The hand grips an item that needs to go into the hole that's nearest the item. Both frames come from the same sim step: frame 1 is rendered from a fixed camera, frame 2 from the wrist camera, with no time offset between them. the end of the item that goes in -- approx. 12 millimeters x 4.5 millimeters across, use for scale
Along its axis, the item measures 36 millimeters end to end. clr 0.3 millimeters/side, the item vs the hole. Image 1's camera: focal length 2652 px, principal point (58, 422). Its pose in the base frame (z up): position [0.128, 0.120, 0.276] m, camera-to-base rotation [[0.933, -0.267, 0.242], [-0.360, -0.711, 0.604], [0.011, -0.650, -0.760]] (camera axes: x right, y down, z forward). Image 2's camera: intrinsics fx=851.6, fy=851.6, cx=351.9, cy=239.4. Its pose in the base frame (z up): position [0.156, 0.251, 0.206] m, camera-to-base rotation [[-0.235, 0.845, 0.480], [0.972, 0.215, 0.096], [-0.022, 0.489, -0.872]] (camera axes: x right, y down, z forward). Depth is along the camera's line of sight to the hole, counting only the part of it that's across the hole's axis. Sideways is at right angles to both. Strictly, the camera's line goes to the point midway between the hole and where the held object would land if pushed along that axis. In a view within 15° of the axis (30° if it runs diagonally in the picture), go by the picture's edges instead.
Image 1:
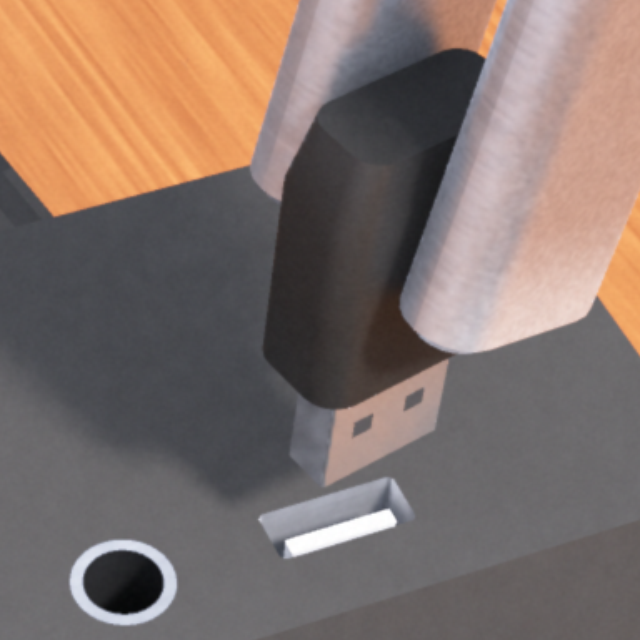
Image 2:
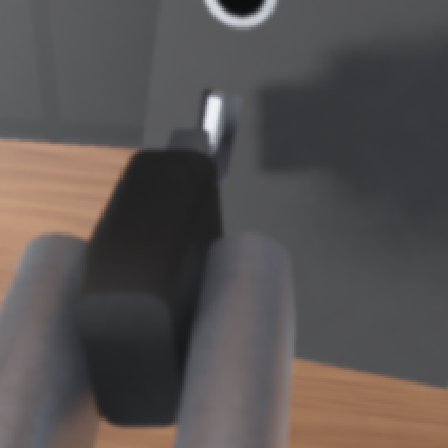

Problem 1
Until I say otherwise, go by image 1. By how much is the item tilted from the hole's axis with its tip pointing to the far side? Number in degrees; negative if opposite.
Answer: -3
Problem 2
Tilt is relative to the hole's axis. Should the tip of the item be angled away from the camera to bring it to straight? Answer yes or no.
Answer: yes
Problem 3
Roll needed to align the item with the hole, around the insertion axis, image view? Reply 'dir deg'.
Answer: cw 14
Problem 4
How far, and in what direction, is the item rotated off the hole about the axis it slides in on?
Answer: 14 degrees counterclockwise
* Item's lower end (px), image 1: (362, 443)
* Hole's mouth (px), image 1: (337, 517)
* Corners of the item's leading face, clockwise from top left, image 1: (287, 455), (401, 397), (436, 430), (321, 490)
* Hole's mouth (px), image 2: (214, 136)
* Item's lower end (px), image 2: (196, 173)
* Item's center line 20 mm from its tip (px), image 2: (166, 263)
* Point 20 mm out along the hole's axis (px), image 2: (185, 204)
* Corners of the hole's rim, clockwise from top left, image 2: (203, 87), (241, 96), (226, 182), (189, 173)
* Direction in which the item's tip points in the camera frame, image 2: [0.00, -0.52, 0.85]
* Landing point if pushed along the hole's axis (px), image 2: (210, 142)
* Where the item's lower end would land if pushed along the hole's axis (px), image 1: (350, 518)
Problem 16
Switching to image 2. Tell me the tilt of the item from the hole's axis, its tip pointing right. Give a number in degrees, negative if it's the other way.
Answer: -2
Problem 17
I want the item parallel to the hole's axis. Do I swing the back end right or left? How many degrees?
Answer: 2° left
